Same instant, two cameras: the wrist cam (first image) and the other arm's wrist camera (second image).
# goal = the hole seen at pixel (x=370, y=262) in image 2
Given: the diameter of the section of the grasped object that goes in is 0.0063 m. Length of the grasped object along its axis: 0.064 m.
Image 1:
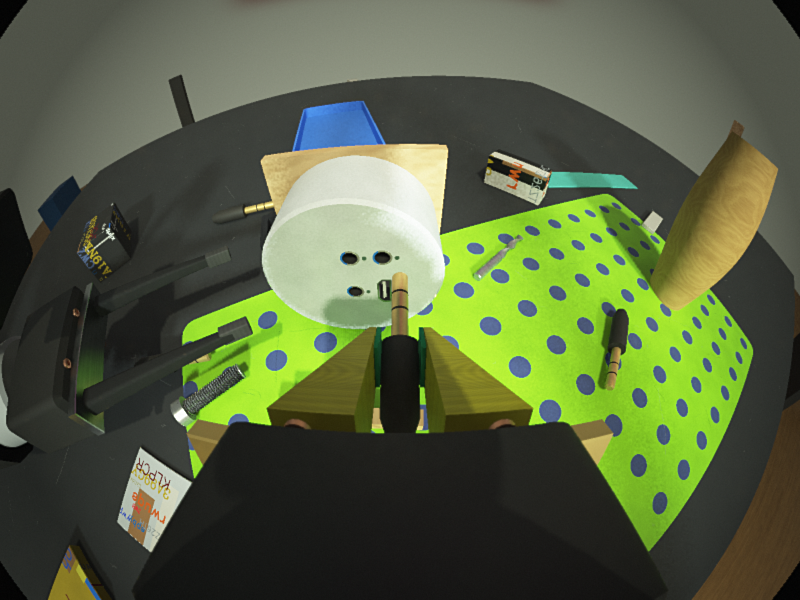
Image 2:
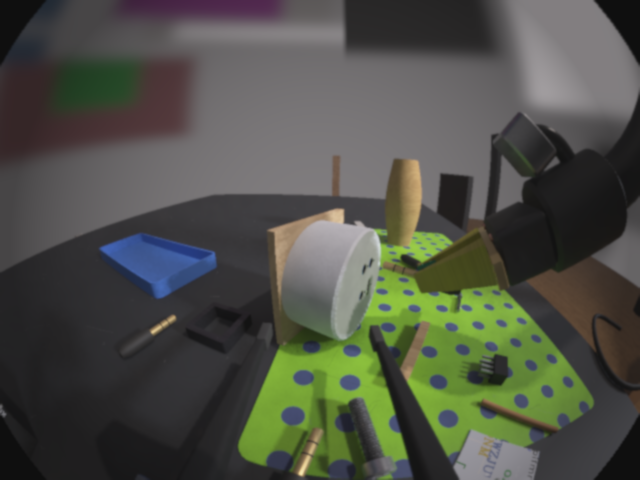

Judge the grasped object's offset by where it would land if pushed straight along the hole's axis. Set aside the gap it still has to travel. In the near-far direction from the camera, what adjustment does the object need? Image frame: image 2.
Move it nearer the camera.
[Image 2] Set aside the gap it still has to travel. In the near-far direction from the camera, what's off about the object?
It's too far from the camera.
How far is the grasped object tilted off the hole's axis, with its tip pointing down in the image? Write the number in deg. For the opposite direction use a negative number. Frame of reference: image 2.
-5
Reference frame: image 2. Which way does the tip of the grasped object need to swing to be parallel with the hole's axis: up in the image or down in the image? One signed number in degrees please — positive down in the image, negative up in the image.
5
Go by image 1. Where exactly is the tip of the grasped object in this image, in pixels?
[400, 275]
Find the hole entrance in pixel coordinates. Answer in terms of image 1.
[382, 257]
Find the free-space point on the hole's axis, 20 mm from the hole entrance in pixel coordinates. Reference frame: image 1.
[381, 294]
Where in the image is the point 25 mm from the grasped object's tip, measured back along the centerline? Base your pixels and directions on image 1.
[400, 330]
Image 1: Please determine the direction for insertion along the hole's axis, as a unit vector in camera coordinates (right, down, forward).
[-0.02, -0.78, 0.62]
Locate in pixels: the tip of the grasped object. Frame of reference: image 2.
[383, 264]
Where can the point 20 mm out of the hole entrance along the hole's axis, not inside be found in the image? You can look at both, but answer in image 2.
[396, 268]
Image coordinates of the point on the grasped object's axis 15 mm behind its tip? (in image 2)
[401, 270]
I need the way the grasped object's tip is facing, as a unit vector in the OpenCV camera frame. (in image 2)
[-0.83, -0.27, 0.49]
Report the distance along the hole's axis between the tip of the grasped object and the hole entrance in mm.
8.1 mm
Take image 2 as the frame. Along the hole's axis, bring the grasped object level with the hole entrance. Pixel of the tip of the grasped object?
[373, 262]
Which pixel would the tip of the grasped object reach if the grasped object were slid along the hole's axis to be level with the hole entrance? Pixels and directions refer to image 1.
[399, 261]
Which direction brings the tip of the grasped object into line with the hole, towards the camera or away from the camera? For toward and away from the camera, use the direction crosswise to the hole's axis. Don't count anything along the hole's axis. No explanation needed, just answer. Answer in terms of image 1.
Towards
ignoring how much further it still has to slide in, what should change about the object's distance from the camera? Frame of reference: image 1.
make it closer
